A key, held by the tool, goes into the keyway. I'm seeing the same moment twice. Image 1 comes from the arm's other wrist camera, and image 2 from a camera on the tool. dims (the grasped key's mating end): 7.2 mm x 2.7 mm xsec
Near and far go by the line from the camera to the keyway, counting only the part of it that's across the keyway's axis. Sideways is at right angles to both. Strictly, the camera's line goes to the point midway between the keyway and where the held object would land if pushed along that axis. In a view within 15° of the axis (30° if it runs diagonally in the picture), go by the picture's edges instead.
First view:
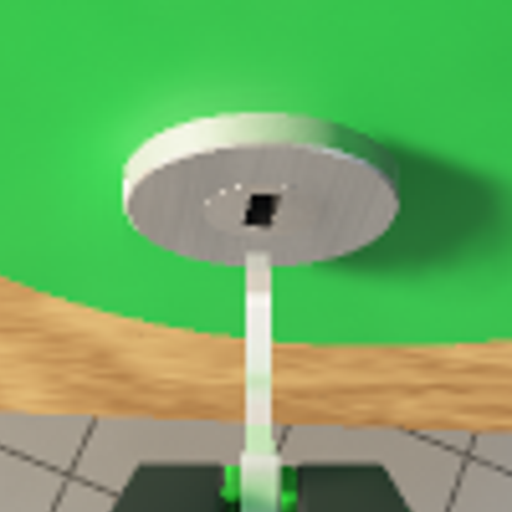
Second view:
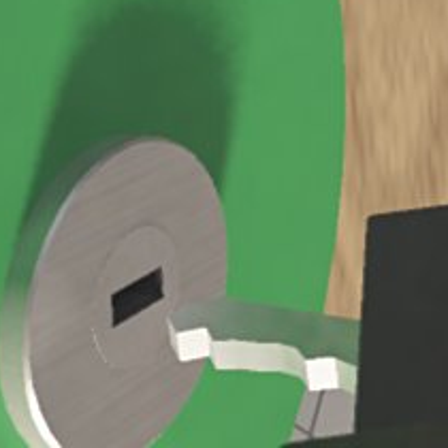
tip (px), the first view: [257, 258]
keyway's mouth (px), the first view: [261, 210]
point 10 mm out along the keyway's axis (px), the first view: [261, 293]
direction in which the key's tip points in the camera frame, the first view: [-0.01, -0.92, 0.39]
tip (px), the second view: [176, 324]
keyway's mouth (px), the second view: [137, 296]
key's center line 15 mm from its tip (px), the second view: [302, 348]
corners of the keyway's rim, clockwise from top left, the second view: [110, 294], [162, 265], [163, 297], [112, 328]
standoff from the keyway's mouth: 7.1 mm
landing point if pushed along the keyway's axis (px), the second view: [120, 315]
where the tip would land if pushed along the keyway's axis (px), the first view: [257, 199]

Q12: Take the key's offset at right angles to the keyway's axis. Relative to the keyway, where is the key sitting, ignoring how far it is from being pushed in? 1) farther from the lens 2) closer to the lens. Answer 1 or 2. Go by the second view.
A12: 2

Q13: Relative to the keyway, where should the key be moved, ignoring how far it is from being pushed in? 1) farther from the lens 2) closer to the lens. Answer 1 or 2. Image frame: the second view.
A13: 1

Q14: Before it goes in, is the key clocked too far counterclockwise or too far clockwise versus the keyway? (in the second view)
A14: counterclockwise

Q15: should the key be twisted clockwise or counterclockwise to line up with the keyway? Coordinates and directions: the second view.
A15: clockwise

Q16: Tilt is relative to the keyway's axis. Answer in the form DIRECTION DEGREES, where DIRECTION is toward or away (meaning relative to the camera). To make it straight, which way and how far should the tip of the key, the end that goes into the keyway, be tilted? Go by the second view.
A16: toward 2

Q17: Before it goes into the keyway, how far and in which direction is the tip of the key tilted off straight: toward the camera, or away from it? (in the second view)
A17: 2° away from the camera

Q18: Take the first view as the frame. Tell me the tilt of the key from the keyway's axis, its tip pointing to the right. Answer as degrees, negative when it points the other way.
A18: -1

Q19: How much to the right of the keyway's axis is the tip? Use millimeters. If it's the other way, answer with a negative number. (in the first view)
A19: -0.5
